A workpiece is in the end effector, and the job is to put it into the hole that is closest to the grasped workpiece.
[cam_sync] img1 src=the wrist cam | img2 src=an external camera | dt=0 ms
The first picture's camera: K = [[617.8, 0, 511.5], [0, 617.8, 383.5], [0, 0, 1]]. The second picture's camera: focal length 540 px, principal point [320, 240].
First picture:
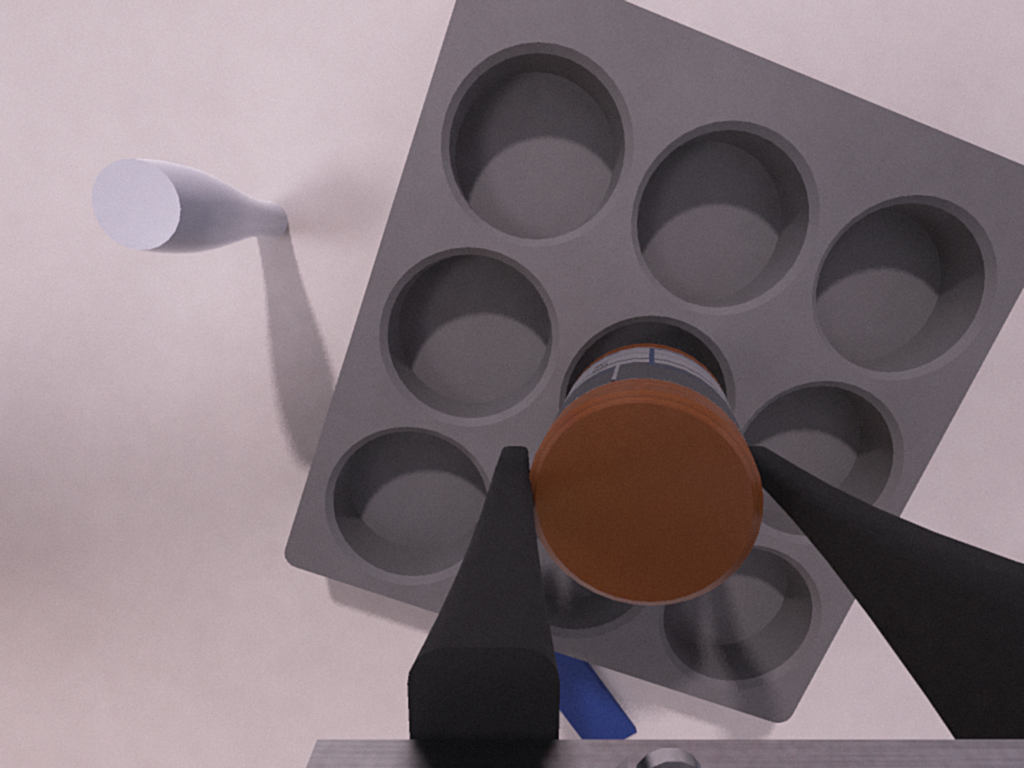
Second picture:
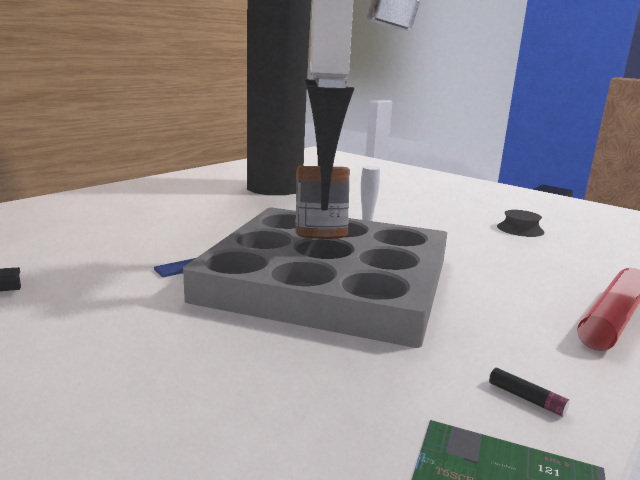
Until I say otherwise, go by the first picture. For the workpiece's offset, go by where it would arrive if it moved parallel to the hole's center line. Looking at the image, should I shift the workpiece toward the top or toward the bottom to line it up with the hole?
Shift it toward the top of the image.

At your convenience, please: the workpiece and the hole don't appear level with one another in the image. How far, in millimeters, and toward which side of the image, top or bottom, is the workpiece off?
Toward the bottom, 2.4 mm

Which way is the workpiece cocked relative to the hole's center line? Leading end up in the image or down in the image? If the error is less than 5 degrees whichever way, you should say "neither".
neither

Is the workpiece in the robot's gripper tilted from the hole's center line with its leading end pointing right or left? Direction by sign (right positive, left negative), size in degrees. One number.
13

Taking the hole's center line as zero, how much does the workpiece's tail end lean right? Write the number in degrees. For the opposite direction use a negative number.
-13
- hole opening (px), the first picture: [647, 403]
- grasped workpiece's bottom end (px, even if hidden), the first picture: [645, 420]
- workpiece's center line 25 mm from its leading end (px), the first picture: [643, 449]
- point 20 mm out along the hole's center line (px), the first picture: [663, 423]
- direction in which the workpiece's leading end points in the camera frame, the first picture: [0.22, -0.22, 0.95]
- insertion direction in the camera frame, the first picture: [0.00, -0.22, 0.98]
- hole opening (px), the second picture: [324, 247]
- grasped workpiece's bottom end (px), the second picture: [321, 235]
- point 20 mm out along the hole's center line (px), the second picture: [325, 224]
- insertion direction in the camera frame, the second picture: [-0.04, 0.94, 0.35]
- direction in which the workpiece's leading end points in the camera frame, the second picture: [-0.03, 0.99, 0.14]
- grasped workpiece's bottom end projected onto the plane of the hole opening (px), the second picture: [321, 246]
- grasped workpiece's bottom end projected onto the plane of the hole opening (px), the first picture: [638, 411]

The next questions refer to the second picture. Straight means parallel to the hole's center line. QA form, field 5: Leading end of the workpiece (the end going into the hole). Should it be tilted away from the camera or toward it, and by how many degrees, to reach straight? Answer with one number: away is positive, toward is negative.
13°

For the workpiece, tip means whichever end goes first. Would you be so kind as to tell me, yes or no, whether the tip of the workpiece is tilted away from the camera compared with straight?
No
